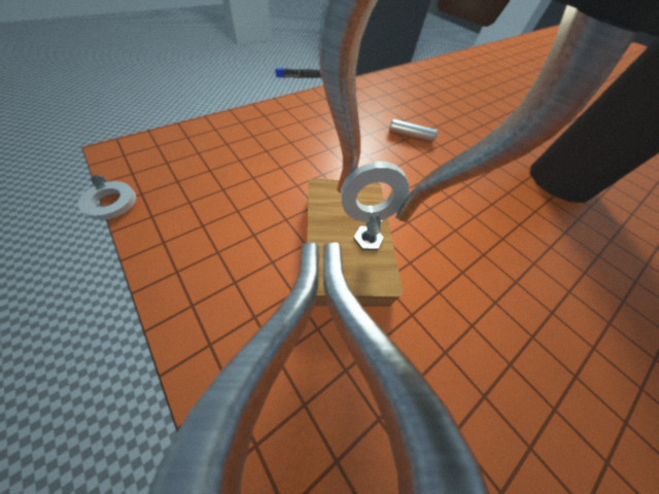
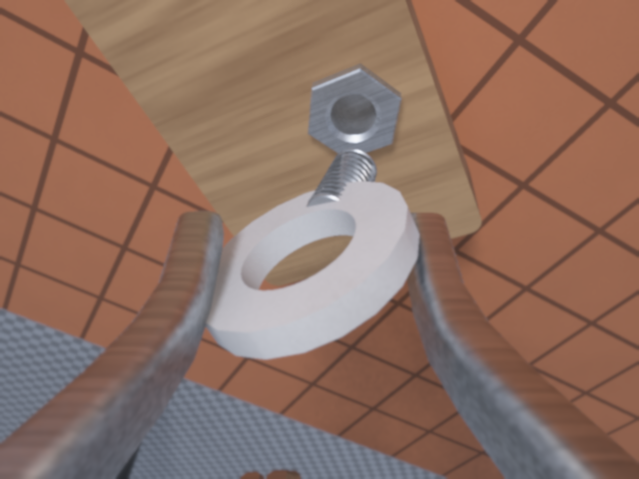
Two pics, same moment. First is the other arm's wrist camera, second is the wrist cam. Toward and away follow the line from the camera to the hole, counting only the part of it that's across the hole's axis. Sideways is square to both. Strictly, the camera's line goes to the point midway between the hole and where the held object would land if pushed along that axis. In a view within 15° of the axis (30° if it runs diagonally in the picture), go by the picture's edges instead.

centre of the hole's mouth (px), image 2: (353, 117)
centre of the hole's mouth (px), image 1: (369, 237)
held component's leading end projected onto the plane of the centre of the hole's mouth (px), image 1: (368, 241)
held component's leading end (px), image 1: (373, 230)
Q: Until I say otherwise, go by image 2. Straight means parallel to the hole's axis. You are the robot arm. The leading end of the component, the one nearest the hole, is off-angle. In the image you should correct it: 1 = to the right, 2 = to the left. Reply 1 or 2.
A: 2
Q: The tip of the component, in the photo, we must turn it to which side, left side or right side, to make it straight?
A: left
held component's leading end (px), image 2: (355, 167)
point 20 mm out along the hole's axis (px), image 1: (376, 220)
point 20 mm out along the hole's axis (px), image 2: (350, 166)
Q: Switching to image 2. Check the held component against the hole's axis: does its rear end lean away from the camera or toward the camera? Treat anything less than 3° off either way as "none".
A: none
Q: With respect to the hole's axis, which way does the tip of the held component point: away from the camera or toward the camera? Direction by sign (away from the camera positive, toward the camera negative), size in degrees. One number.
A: 1
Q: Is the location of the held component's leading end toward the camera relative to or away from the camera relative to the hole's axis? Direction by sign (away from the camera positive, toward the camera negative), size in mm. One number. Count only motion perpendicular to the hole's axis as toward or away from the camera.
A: 4
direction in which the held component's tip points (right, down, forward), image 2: [0.33, -0.60, 0.73]
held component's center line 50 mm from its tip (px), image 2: (259, 342)
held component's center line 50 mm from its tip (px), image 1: (374, 166)
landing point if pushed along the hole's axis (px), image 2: (357, 134)
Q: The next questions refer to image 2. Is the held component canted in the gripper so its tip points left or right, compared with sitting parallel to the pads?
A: right
